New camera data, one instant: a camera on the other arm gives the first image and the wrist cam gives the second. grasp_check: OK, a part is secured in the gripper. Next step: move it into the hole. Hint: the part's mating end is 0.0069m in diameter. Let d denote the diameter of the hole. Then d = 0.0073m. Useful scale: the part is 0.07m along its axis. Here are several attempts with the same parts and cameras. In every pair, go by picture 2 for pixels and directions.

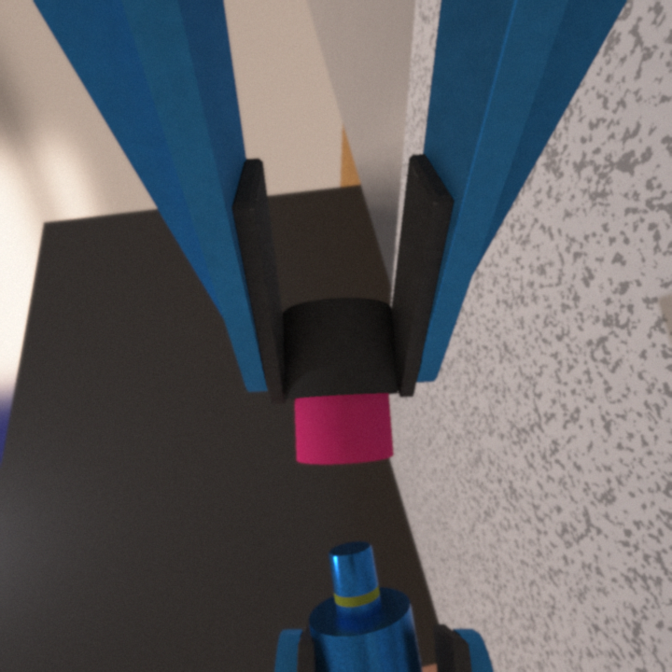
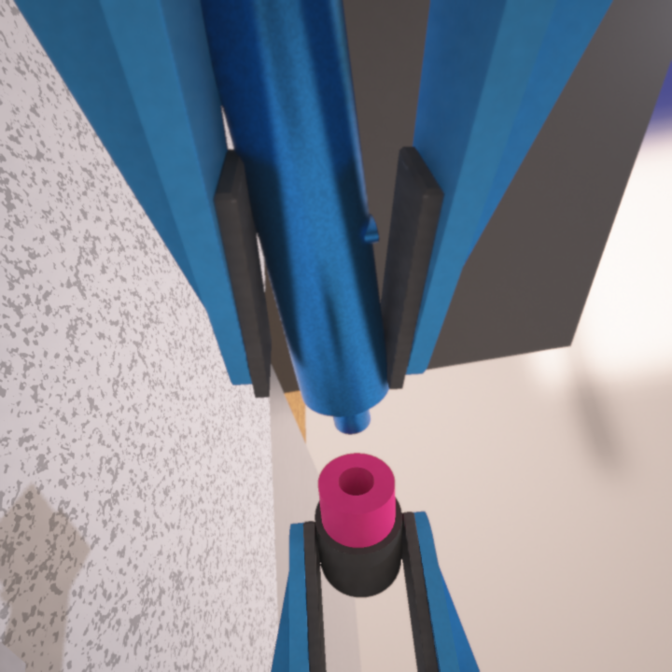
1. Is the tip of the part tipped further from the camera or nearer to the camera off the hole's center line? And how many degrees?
3.3° further
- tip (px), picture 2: [352, 421]
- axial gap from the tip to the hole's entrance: 14.1 mm

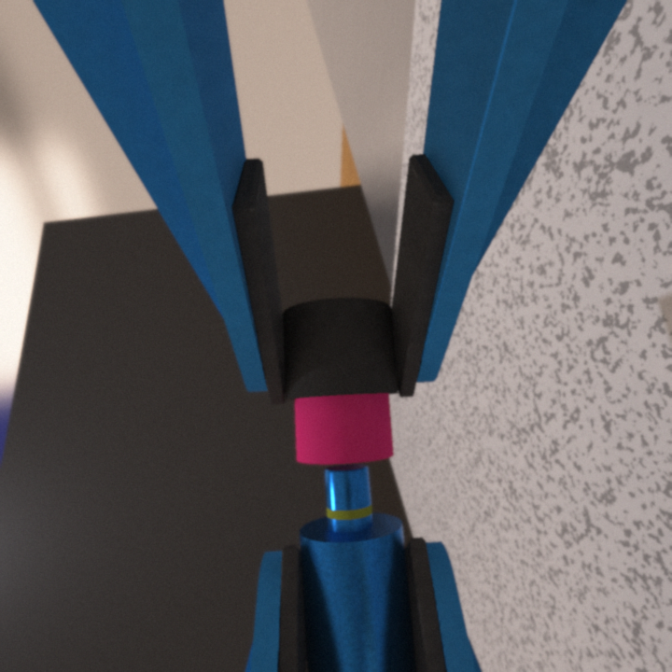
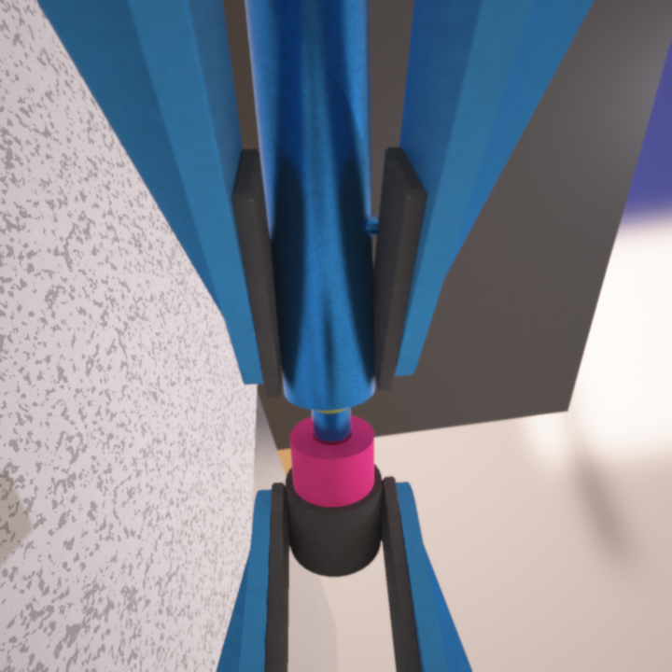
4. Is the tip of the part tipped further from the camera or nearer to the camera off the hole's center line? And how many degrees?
0.7° further
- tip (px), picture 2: [332, 431]
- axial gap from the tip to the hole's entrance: 1.4 mm

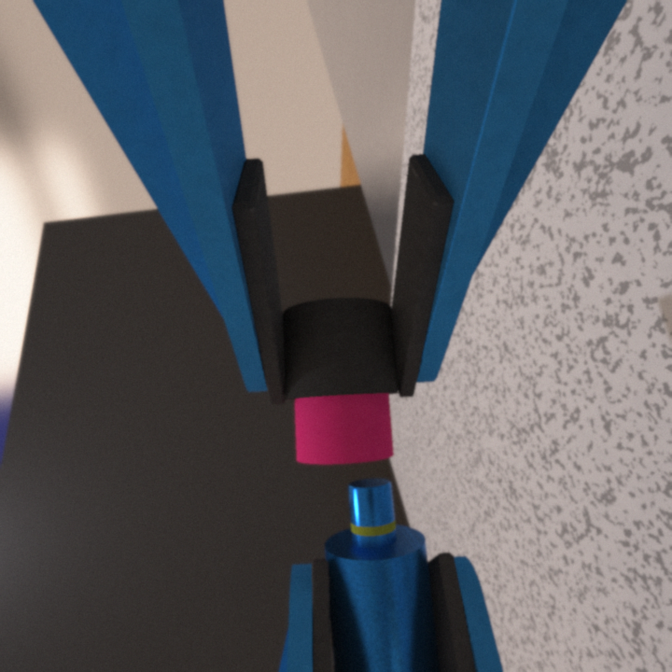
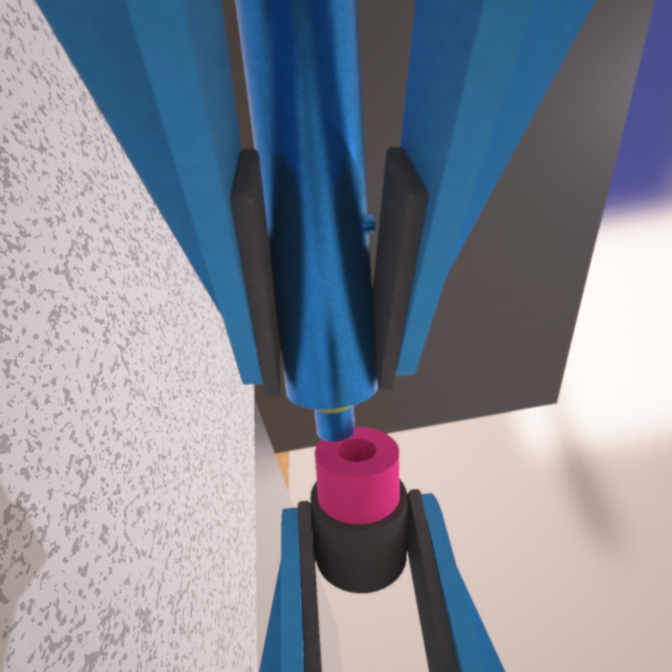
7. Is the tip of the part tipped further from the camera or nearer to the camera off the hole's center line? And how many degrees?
0.8° nearer
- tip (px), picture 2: [336, 431]
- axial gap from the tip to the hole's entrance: 4.2 mm

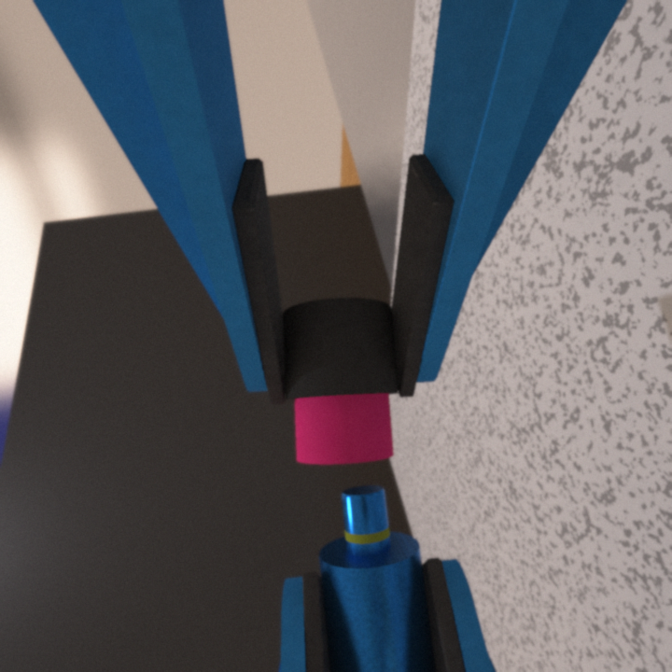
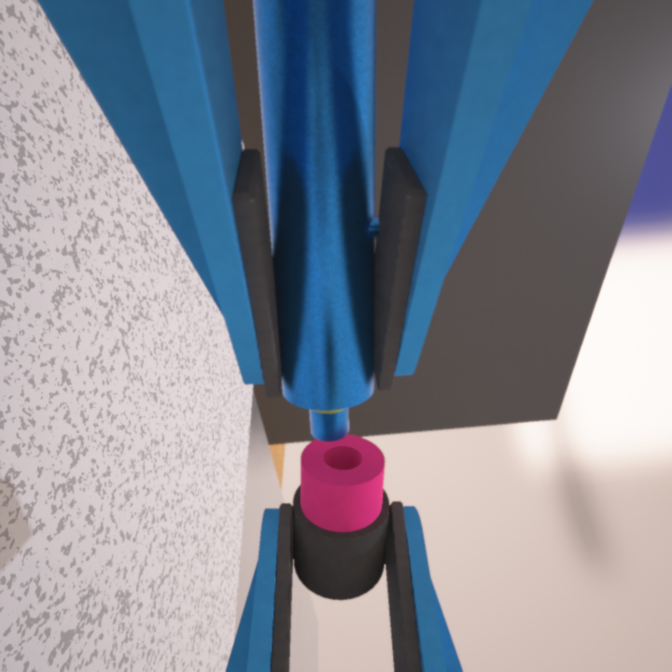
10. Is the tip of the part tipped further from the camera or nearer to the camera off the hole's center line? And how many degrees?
0.1° further
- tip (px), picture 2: [329, 431]
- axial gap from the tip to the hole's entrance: 5.3 mm
